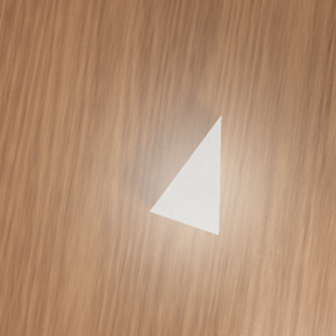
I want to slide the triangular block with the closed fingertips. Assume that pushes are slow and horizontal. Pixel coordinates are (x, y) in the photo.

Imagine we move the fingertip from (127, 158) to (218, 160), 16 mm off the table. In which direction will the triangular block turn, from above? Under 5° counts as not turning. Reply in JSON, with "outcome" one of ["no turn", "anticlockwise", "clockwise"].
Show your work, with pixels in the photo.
In the photo, it goes mostly right.
The center of mass is at (196, 187).
The push's line passes above the center of mass.
Pushing right, above the center of mass, turns it clockwise.
Answer: {"outcome": "clockwise"}
